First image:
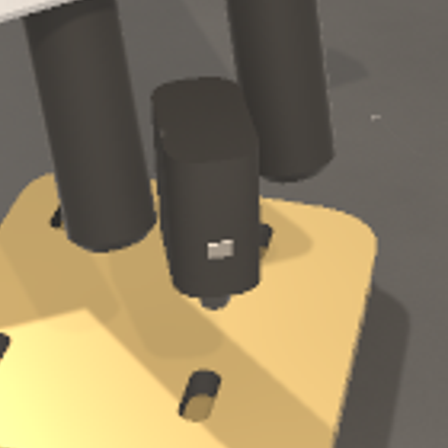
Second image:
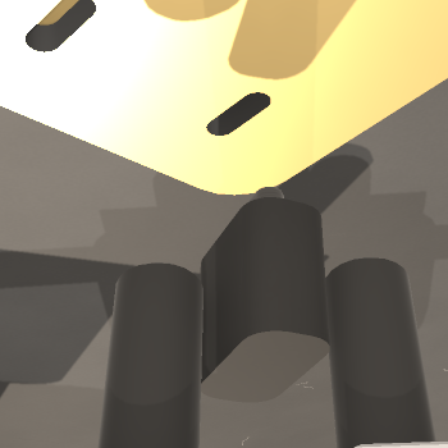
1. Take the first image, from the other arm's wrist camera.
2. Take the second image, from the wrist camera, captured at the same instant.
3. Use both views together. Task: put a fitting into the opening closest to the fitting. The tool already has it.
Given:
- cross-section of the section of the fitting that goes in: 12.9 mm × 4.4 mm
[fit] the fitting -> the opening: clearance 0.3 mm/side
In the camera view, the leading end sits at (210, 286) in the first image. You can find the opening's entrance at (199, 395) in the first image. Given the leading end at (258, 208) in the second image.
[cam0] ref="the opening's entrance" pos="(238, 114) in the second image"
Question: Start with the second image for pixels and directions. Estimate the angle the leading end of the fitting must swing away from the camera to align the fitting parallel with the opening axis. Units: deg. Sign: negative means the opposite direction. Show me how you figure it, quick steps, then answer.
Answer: If it were straight, the fitting would be seen about 59° from end-on
It's seen about 56° from end-on
Its back end leans 59 - 56 = 3° closer to the camera, so its leading end points farther from the camera
So: -3

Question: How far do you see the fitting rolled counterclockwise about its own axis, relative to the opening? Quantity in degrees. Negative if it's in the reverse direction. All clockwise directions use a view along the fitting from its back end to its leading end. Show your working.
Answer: Across its leading end, its midline runs from (245, 205) to (270, 210)
Matched to the opening, that would run from (248, 202) to (267, 213)
So it's rolled about 20° counterclockwise
So: 20

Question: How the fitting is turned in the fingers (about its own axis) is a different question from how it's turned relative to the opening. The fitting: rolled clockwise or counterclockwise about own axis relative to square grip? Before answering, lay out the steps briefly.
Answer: Across its leading end, its midline runs from (245, 205) to (270, 210)
Square in the fingers, that would run from (244, 208) to (271, 207)
So it's rolled about 25° clockwise
So: clockwise

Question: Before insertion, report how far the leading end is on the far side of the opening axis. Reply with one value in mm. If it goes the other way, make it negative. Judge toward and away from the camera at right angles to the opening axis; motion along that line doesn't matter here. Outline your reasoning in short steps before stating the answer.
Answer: The second image: leading end at (258, 208), opening at (238, 114)
The first image: leading end at (210, 286), opening at (199, 395)
Let g be the gap along the axis, d the offset away from the second image's camera, and s the offset to the right in the second image
s ≈ 1.3 mm
In the second image it looks 14.8 mm out along the axis: 0.8 g + 0.6 d = 14.8
In the first image it looks 16.2 mm out along the axis: 0.79 g - 0.48 d + 0.38 s = 16.2
Solving: g = 19.3 mm, d = -1.0 mm
So: -1.0

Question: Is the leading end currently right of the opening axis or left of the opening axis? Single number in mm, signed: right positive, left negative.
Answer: 1.3

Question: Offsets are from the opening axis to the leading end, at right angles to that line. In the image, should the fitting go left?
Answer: Yes

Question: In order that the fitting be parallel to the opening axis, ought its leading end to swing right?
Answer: no

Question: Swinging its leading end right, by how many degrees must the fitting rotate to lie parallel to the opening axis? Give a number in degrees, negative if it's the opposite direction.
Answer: -5

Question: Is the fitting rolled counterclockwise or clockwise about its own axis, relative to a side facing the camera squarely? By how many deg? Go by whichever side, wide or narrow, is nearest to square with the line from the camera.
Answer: 25° clockwise

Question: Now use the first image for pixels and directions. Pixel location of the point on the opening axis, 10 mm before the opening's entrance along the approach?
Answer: (204, 343)

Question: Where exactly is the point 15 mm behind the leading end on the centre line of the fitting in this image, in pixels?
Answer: (206, 199)

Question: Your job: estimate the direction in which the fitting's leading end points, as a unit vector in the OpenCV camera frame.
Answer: [0.07, 0.79, 0.61]

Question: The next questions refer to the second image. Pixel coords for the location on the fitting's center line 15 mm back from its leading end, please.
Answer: (260, 290)

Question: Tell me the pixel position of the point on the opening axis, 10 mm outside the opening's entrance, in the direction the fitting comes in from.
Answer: (244, 164)

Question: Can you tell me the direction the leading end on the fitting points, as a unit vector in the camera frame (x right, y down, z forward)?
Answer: [-0.04, -0.87, 0.49]

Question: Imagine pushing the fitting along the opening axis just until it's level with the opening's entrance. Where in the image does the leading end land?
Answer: (245, 109)

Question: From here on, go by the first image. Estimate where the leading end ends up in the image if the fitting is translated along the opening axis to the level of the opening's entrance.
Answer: (202, 388)
